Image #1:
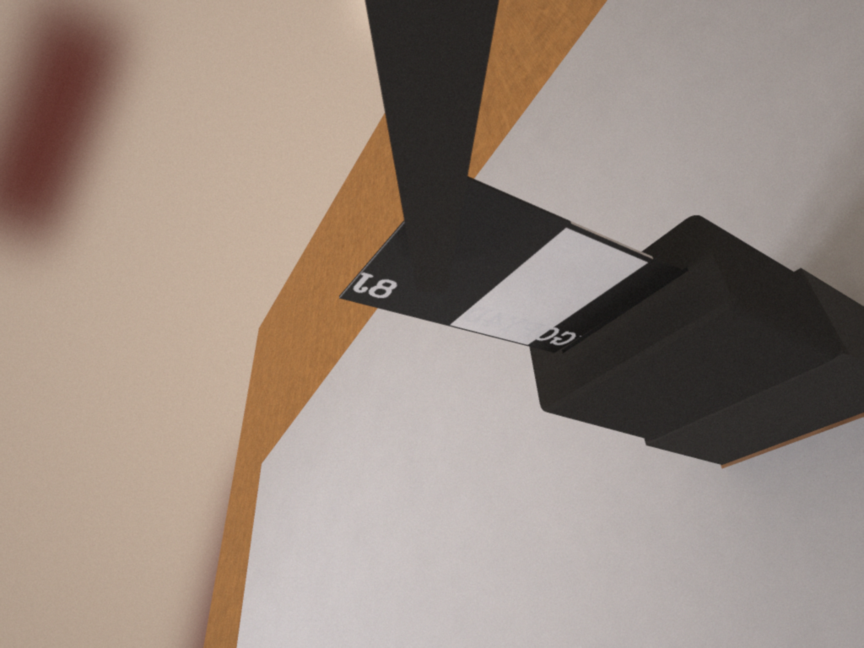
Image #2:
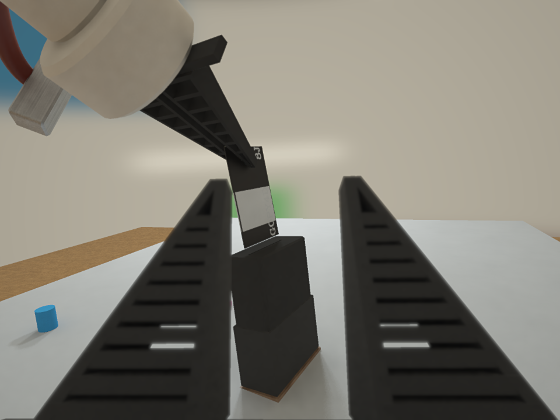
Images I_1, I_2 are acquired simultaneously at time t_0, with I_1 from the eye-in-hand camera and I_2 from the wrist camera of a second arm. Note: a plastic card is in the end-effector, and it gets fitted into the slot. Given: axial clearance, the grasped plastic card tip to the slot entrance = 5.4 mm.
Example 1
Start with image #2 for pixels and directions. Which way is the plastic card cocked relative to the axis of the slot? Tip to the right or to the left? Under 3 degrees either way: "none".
right
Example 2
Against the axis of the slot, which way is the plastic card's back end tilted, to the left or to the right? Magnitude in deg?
4 degrees left
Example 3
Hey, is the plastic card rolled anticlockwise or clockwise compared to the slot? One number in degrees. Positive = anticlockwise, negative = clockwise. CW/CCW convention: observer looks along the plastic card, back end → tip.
-1
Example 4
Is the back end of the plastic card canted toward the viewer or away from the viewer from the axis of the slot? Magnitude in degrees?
2 degrees away
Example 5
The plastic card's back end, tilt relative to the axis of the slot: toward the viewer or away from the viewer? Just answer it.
away
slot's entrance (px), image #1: (618, 314)
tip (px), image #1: (612, 315)
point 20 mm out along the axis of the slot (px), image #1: (576, 296)
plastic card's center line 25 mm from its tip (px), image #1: (558, 297)
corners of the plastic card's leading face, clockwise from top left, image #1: (557, 349), (677, 271), (678, 274), (557, 351)
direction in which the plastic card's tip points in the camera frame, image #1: [0.82, 0.21, 0.53]
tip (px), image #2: (262, 241)
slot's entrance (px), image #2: (266, 246)
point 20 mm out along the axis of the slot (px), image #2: (264, 224)
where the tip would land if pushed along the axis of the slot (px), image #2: (263, 246)
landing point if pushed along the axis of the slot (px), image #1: (623, 319)
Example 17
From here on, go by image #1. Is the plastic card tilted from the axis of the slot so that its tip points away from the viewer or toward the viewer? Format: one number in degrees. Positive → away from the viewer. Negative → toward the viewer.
4
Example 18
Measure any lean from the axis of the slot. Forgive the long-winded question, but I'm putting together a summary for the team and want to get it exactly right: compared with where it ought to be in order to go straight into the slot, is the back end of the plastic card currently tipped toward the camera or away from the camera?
Toward
